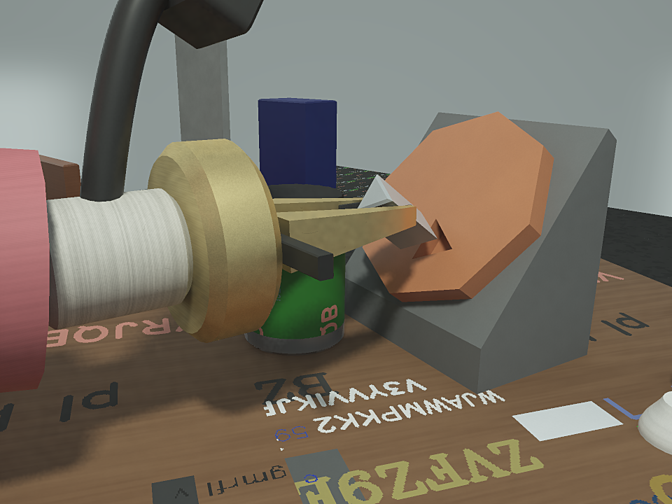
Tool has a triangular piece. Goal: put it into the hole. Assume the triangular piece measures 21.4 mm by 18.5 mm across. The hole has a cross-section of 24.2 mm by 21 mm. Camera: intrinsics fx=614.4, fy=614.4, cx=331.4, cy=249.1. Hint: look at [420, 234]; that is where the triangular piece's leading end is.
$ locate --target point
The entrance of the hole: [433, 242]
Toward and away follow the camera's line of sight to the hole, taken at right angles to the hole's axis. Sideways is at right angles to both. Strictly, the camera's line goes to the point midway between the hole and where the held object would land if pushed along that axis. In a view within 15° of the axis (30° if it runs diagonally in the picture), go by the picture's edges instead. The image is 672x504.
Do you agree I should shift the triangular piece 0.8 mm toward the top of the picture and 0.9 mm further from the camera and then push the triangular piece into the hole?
Not yet. That move goes the wrong way. Swing the triangular piece's back end 2.9° further from the camera, pivoting on its tip. Twist it 2.5° clockwise, as seen from its back end. Shift the triangular piece 0.8 mm toward the top of the picture and 0.9 mm nearer to the camera. Then guide it straight in.
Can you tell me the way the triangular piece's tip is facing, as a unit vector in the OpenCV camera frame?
[0.65, 0.45, 0.62]
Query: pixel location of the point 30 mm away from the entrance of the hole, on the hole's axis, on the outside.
[395, 212]
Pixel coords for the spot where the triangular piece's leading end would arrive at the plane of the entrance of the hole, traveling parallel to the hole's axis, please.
[431, 242]
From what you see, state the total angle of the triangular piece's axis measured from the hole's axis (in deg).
3.0°
